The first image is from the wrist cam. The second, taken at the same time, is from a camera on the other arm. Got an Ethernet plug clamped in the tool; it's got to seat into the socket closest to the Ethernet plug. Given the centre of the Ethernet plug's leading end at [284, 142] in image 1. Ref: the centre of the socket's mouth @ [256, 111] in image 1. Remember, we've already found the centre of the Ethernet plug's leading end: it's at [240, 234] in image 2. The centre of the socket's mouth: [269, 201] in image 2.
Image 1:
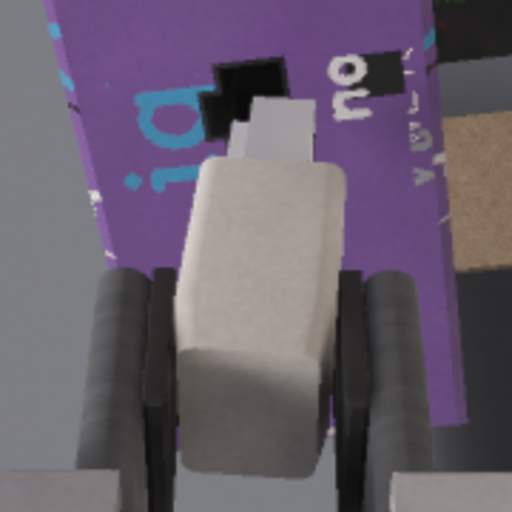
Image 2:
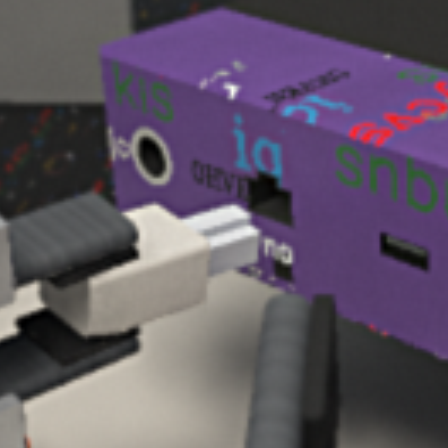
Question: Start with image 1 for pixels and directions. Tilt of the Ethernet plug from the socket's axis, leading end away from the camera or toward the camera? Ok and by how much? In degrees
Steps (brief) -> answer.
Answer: If it were straight, the Ethernet plug would be seen about 32° from end-on
It's seen about 36° from end-on
Its rear end leans 36 - 32 = 4° away from the camera, so its leading end points toward the camera
Answer: toward, 4°
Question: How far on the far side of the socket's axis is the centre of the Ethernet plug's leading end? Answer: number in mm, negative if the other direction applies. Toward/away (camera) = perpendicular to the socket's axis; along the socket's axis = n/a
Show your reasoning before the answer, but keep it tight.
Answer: Image 1: leading end at [284, 142], socket at [256, 111]
Image 2: leading end at [240, 234], socket at [269, 201]
Let g be the gap along the axis, d the offset away from image 1's camera, and s the offset to the right in image 1
s ≈ 3.2 mm
In image 1 it looks 3.2 mm out along the axis: 0.51 g + 0.86 d - 0.01 s = 3.2
In image 2 it looks 7.9 mm out along the axis: 0.78 g + 0.47 d + 0.41 s = 7.9
Solving: g = 9.6 mm, d = -1.9 mm
Answer: -1.9
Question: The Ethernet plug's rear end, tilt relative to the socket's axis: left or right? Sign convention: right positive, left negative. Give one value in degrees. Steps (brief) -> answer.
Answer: Leading end at [284, 142]
30 mm back along its center line: [259, 329]
If it were straight, that would be at [282, 312]
The difference has a component of 22.7 px left
At about 10.69 px/mm, that's 22.7 / 10.69 = 2.1 mm
Its rear end leans asin(2.1 / 30) = 4° that way, so its leading end points right
Answer: -4
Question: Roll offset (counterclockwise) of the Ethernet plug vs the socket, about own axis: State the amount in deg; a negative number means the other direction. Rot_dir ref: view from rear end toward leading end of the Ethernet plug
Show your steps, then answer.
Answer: Across its leading end, its midline runs from [243, 139] to [324, 144]
Matched to the socket, that would run from [243, 144] to [324, 139]
So it's rolled about 9° clockwise
Answer: -9
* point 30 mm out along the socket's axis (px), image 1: [250, 267]
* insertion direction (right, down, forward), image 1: [0.01, -0.61, 0.79]
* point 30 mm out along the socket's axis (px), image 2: [156, 251]
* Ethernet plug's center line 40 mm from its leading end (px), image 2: [70, 287]
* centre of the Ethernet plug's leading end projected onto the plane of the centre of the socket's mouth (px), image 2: [275, 218]
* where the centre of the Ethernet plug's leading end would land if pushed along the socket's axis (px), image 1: [284, 96]
